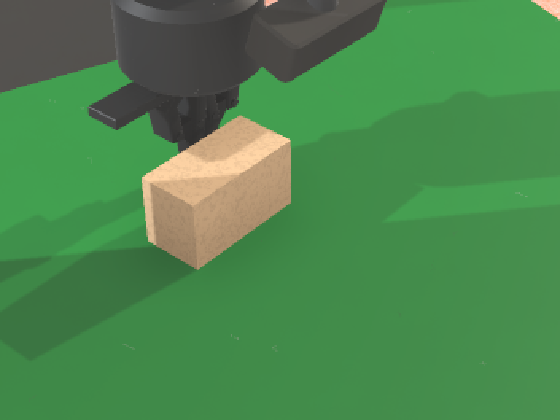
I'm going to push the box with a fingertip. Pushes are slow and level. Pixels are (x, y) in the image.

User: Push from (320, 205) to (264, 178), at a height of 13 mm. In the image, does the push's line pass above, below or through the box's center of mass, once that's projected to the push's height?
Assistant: Above it

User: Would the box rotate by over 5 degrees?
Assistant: Yes.
